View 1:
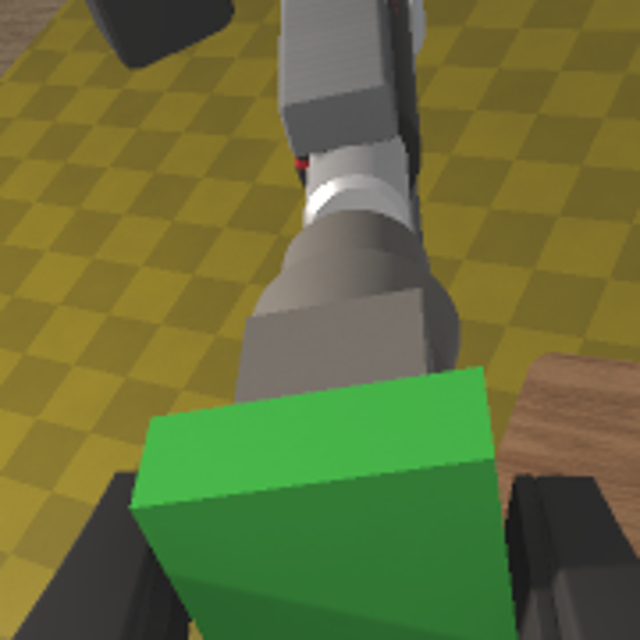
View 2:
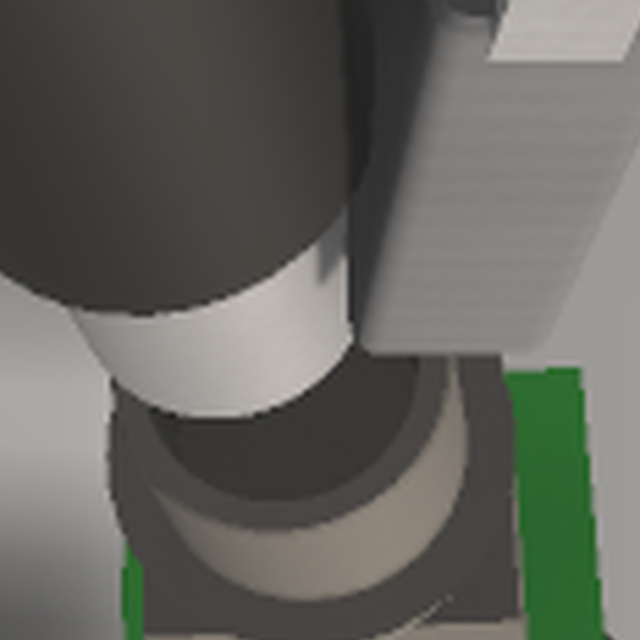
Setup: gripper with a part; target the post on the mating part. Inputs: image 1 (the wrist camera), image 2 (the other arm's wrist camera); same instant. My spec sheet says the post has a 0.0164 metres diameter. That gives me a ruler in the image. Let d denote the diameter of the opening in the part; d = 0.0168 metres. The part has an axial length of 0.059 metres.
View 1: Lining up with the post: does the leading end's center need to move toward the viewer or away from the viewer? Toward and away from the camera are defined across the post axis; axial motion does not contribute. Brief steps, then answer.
View 1: leading end at [356, 276], post at [357, 230]
View 2: leading end at [279, 366], post at [225, 282]
Let g be the gap along the axis, d the offset away from view 1's camera, and s the offset to the right in view 1
s ≈ -0.1 mm
In view 1 it looks 6.2 mm out along the axis: 0.5 g + 0.86 d = 6.2
In view 2 it looks 1.1 mm across the axis (right is positive): -0.99 d + 0.13 s = 1.1
Solving: g = 14.3 mm, d = -1.1 mm
=> away
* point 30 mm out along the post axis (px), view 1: [356, 352]
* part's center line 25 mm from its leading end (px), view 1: [354, 391]
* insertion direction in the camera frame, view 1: [0.01, -0.75, 0.66]
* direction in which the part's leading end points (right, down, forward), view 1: [0.01, -0.75, 0.66]
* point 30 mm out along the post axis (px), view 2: [292, 449]
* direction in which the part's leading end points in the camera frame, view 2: [-0.19, -0.42, -0.89]
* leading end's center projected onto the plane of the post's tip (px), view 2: [245, 278]
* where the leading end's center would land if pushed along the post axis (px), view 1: [356, 223]
